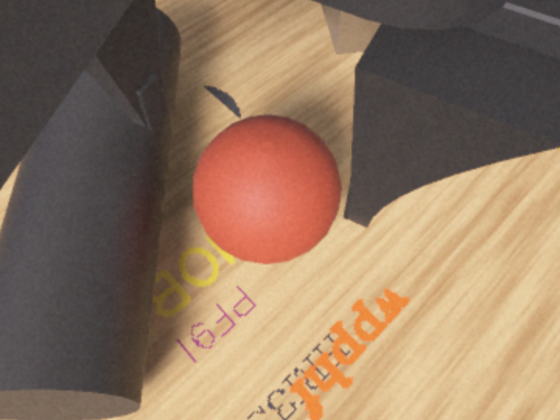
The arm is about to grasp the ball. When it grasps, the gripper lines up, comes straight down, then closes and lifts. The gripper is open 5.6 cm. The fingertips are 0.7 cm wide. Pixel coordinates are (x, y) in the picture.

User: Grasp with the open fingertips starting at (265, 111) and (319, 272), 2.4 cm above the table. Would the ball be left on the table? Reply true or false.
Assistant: false
